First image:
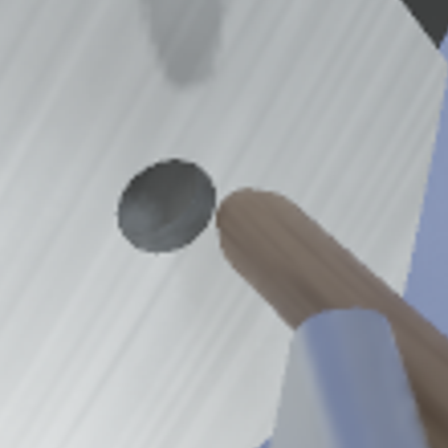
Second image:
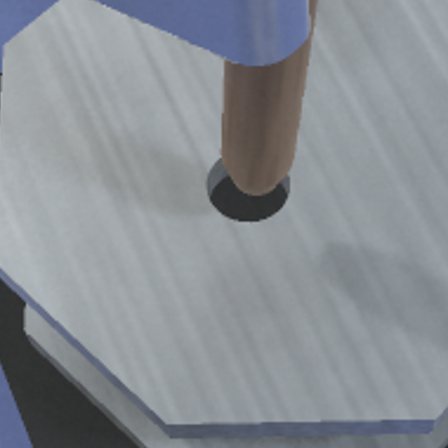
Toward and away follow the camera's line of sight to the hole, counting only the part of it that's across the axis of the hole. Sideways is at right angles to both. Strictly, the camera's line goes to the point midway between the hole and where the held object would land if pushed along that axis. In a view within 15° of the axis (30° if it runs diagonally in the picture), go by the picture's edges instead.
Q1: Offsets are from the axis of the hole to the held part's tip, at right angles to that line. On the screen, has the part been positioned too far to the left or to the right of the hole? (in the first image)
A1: It has been positioned too far to the right.
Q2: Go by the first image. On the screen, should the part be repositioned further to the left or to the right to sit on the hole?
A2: It should be repositioned further to the left.
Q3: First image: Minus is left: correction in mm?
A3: -4 mm
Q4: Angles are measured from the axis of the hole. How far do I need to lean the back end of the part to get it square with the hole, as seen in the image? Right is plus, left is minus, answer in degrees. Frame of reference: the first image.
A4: -2°
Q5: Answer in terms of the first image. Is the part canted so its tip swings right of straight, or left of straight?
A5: Left
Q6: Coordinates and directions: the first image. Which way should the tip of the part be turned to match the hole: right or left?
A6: Right
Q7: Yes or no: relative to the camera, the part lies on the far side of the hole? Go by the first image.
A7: No
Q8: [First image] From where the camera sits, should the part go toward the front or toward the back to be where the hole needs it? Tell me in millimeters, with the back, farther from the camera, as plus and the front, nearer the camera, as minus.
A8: +1 mm
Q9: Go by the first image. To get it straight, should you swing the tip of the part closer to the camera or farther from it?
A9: closer
